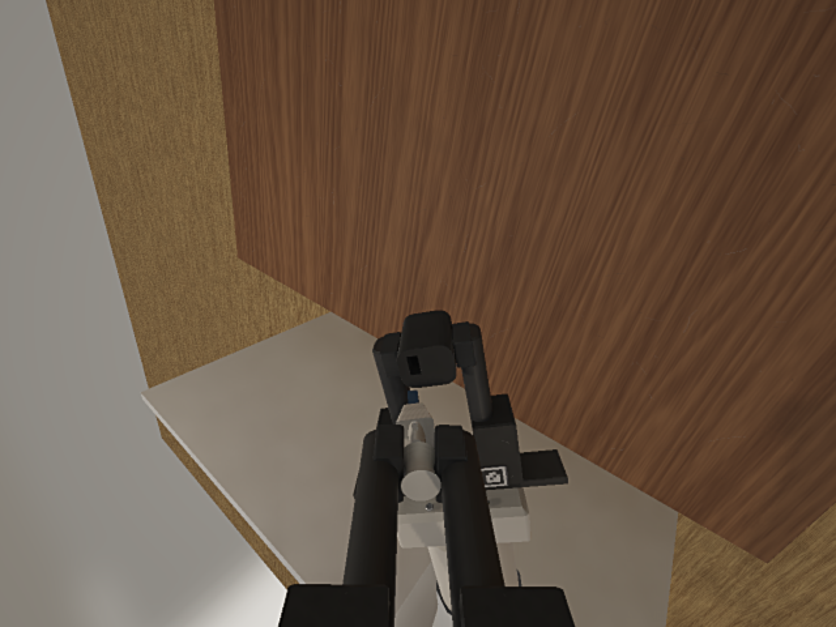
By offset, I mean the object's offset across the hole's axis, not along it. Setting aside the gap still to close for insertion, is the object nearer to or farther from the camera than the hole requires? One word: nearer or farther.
farther
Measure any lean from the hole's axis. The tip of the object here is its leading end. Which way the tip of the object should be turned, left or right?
It should be turned to the right.
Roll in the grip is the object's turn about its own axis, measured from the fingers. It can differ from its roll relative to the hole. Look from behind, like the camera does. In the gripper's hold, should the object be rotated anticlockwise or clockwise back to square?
It should be rotated clockwise by 8 degrees.
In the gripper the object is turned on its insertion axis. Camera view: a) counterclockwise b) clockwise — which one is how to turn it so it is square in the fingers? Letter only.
b
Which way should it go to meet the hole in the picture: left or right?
Left
